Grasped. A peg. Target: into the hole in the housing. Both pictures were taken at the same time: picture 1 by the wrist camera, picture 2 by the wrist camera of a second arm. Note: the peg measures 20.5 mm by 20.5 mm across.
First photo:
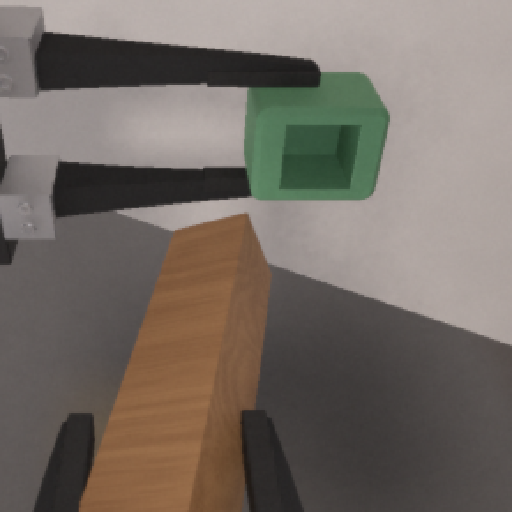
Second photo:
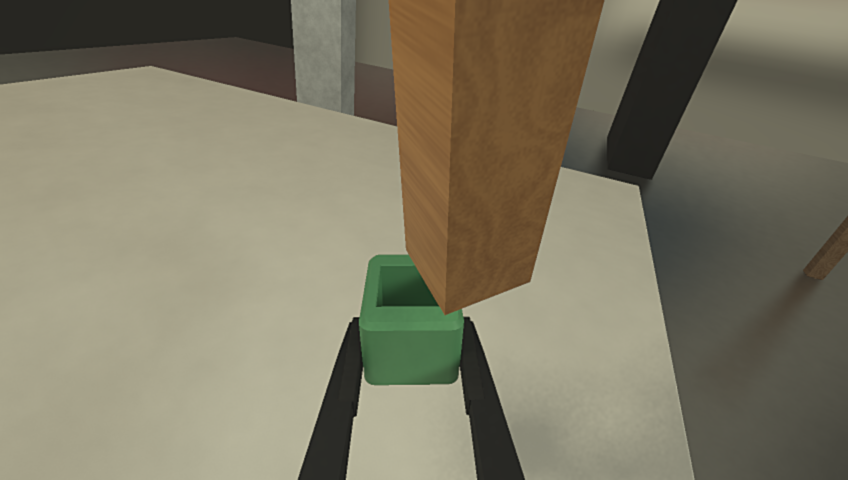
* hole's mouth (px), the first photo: (319, 158)
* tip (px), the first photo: (223, 252)
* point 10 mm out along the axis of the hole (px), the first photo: (326, 176)
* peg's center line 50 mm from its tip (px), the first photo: (192, 387)
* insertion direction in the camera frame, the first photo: [-0.05, -0.63, 0.78]
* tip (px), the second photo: (465, 265)
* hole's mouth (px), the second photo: (411, 283)
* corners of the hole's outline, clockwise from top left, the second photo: (380, 265), (441, 264), (446, 305), (376, 306)
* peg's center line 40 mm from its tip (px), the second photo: (479, 88)
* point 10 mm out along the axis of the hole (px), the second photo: (411, 258)
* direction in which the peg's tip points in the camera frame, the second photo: [0.02, 0.72, 0.69]
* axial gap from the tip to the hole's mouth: 28.7 mm
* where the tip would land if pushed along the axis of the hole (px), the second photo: (457, 353)
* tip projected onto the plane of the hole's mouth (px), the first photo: (216, 194)

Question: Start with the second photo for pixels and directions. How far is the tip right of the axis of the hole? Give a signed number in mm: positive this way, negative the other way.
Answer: 14.2

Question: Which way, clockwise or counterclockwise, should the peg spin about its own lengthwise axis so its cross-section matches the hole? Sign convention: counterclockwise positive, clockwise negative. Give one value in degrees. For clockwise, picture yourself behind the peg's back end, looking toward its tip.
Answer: -23

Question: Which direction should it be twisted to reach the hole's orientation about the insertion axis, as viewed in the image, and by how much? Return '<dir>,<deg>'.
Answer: clockwise,23

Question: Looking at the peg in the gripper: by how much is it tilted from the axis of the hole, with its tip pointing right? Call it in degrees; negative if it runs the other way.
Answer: 1

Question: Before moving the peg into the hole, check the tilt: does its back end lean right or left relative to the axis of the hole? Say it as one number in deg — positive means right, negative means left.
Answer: -1

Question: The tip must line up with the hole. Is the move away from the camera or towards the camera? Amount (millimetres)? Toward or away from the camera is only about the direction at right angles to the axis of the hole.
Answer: away, 28.8 mm

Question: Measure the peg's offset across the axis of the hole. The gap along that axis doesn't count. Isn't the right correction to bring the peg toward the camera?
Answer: No

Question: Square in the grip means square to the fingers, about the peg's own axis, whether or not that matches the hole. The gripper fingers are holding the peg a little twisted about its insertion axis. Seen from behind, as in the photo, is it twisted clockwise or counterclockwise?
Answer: Counterclockwise

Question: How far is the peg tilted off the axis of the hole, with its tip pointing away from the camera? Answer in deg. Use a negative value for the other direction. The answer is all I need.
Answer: 12

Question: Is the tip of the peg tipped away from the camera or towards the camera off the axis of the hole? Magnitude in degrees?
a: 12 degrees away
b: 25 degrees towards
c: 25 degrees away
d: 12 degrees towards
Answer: a

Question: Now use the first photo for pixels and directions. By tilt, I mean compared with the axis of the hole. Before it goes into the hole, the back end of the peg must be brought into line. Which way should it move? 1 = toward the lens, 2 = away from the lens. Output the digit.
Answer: 2

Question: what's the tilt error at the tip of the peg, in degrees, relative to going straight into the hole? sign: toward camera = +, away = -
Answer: -5°
